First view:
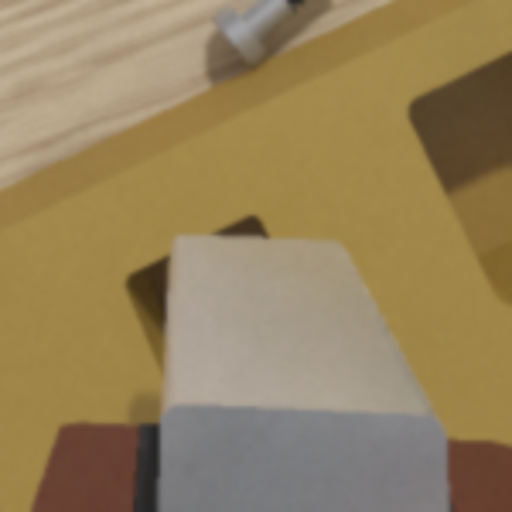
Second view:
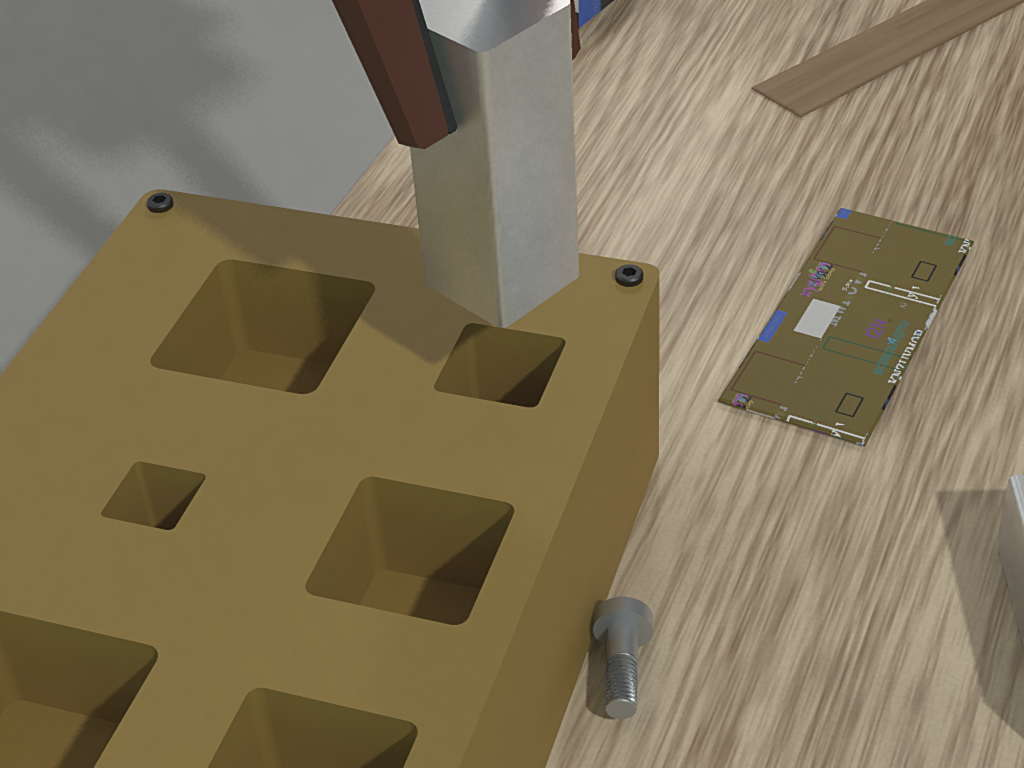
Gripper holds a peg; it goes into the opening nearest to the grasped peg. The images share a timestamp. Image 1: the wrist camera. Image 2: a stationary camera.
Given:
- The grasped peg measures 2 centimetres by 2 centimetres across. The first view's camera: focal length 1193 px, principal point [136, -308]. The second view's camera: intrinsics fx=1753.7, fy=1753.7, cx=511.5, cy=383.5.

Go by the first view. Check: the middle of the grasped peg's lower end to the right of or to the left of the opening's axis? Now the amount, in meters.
0.003 m right

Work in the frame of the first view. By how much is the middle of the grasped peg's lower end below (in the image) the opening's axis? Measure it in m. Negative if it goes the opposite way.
-0.005

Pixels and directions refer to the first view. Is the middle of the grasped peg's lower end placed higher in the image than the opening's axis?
yes

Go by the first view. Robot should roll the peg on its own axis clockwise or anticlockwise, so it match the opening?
anticlockwise

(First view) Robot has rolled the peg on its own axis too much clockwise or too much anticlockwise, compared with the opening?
clockwise

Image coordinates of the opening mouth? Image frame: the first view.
[222, 319]

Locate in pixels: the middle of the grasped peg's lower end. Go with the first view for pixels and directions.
[257, 333]

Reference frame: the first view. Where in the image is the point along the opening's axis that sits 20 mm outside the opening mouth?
[227, 370]

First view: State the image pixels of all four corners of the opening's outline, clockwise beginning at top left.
[120, 278], [257, 210], [326, 361], [186, 432]

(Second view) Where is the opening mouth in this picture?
[500, 364]

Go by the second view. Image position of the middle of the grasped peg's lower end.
[501, 277]

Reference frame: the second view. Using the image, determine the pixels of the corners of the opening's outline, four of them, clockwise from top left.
[466, 321], [567, 338], [536, 409], [431, 390]

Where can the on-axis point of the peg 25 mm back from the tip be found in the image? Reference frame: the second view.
[493, 158]

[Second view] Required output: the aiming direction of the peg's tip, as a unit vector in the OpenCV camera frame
[0.05, 0.74, 0.67]

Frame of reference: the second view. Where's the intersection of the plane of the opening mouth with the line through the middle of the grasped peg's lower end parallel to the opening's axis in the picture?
[509, 385]

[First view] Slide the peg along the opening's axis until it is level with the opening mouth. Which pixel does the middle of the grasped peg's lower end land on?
[246, 275]
